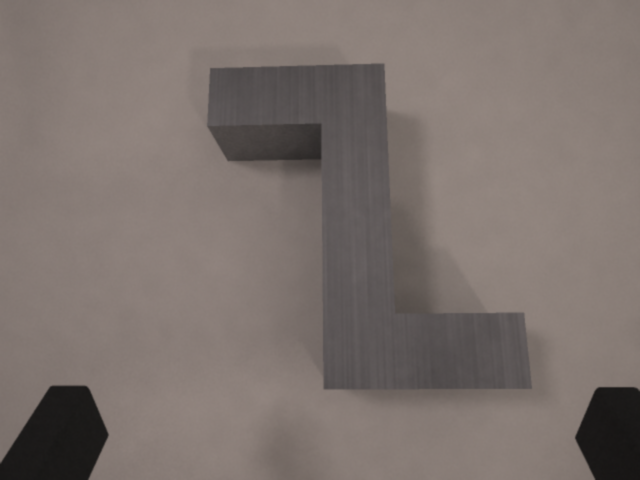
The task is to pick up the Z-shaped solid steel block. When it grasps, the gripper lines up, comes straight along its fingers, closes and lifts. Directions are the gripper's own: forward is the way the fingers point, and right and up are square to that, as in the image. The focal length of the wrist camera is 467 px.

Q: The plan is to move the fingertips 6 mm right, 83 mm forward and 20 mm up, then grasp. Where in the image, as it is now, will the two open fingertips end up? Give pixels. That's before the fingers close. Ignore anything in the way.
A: (201, 176) and (508, 172)

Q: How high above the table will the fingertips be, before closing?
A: 19 mm

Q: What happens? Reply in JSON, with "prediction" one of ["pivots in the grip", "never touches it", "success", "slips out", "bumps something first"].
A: {"prediction": "success"}

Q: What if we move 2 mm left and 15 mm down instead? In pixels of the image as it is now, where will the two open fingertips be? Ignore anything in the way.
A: (109, 450) and (557, 453)

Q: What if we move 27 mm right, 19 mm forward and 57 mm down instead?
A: (255, 476) and (592, 479)
